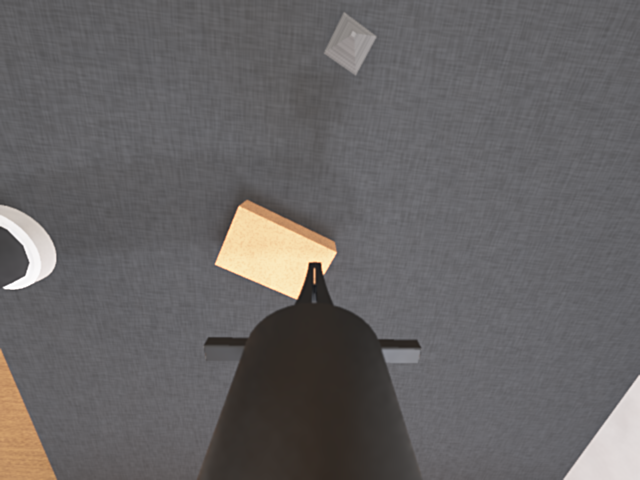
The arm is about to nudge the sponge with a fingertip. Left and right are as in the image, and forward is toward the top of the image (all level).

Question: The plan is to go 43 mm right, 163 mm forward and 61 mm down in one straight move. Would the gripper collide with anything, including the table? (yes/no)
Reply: no
